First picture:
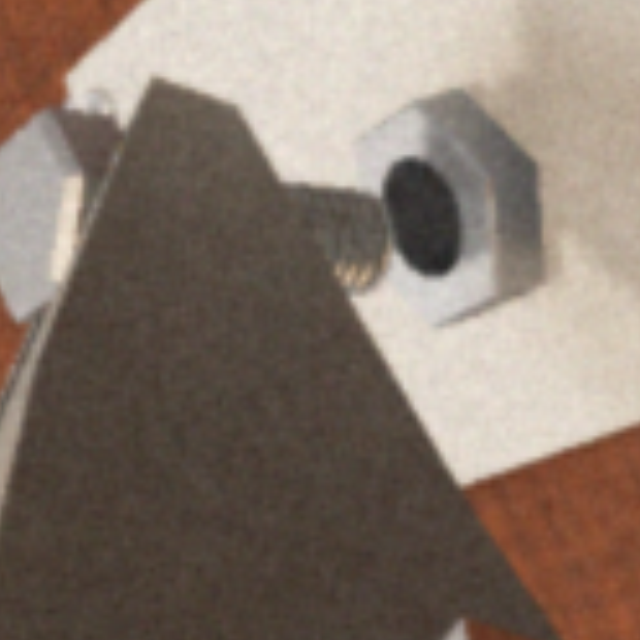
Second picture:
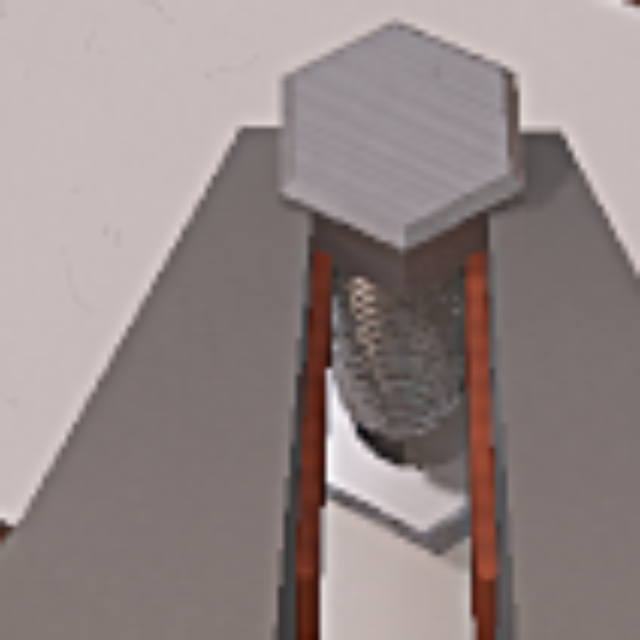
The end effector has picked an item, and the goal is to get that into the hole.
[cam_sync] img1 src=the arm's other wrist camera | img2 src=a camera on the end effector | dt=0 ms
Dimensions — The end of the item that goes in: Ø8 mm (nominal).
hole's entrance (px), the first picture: (420, 217)
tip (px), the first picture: (363, 243)
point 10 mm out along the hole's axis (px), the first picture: (312, 250)
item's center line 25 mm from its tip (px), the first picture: (59, 216)
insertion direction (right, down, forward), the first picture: [0.87, -0.19, 0.46]
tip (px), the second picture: (398, 381)
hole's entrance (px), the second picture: (419, 396)
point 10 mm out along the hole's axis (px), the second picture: (382, 350)
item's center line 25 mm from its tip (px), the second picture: (400, 153)
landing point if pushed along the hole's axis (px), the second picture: (419, 407)
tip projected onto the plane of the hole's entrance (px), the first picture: (426, 224)

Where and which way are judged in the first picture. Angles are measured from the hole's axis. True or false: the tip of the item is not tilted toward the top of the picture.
True

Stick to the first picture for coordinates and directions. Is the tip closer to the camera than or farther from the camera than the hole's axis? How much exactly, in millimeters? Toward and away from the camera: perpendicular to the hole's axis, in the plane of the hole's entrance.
closer, 0.4 mm

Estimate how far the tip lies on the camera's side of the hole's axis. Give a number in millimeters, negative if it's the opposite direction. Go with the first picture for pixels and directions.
0.4

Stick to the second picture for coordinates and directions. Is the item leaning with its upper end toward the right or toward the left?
Its upper end is leaning toward the right.

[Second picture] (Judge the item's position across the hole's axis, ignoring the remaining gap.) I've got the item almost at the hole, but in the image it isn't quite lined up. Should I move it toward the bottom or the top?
top

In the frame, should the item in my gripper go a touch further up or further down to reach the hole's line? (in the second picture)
up
